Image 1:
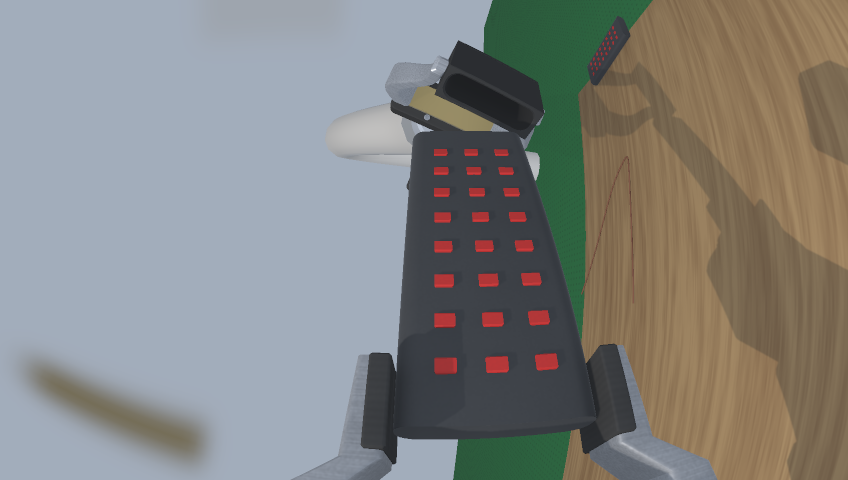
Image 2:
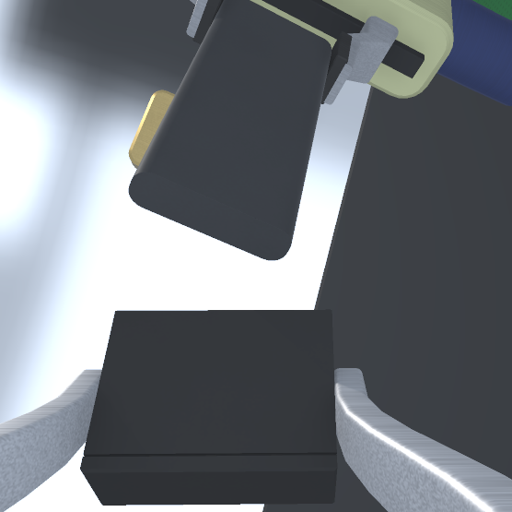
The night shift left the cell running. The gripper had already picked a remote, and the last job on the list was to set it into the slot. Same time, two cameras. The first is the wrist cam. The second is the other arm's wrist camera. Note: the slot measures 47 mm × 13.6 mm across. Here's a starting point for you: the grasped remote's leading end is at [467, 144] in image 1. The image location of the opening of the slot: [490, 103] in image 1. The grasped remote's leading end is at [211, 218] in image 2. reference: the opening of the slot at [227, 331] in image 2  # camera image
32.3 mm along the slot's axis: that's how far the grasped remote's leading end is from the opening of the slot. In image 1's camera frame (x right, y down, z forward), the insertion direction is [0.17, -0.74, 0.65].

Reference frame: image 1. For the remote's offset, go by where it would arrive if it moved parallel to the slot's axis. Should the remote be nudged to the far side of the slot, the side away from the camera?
No

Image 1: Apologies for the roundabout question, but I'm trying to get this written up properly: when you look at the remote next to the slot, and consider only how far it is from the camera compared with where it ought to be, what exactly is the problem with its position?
It's too far from the camera

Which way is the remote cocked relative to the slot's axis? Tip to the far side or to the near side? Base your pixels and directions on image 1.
Far side

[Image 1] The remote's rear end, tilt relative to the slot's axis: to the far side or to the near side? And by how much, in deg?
Near side, 2 degrees

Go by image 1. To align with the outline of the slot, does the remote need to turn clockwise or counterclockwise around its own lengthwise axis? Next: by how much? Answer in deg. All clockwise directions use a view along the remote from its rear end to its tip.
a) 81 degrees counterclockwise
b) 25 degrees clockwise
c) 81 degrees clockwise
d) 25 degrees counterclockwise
b

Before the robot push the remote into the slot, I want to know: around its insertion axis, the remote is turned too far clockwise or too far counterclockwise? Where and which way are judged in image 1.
Too far counterclockwise

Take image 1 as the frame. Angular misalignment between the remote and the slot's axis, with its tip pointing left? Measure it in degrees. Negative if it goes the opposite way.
9

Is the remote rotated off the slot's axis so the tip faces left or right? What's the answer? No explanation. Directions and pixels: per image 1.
Left
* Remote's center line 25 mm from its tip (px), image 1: [472, 179]
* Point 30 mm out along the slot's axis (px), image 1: [487, 135]
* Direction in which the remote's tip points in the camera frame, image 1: [0.02, -0.73, 0.69]
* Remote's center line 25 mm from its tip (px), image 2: [230, 165]
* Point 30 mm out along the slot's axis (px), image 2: [235, 242]
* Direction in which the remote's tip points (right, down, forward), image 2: [-0.11, 0.69, -0.71]
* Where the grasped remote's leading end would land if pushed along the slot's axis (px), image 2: [199, 314]
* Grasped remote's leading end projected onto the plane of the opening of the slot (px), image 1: [472, 109]

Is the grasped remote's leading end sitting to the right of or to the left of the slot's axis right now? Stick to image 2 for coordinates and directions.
Left

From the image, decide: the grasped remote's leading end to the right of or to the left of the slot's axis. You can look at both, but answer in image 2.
Left
